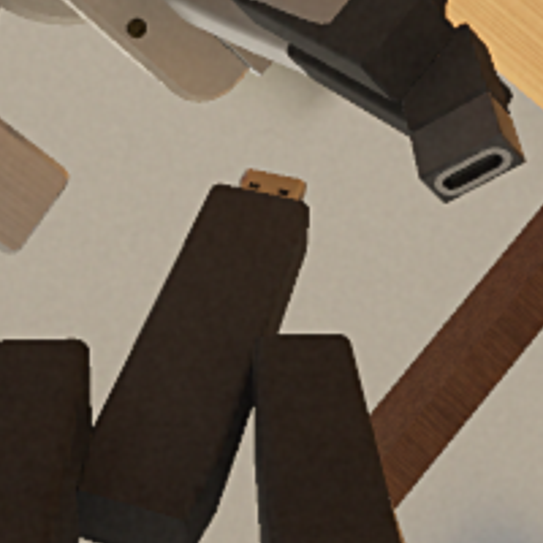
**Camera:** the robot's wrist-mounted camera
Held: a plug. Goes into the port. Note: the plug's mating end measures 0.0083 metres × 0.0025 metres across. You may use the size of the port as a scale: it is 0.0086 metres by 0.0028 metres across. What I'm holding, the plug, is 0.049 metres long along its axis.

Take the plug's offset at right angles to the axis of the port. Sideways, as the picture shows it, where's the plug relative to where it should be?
Too far left

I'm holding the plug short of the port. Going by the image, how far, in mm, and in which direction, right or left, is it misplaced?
24.6 mm, left

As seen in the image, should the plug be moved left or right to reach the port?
Right

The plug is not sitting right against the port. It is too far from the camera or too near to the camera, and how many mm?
Too near to the camera, by 7.0 mm.

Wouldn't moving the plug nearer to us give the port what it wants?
No

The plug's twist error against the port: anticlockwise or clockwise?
The twist error is clockwise.

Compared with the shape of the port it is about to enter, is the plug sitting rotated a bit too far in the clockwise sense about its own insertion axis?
Yes

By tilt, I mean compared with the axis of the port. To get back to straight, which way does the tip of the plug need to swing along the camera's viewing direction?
Toward the camera

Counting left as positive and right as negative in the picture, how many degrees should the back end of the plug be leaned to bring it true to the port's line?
-16°
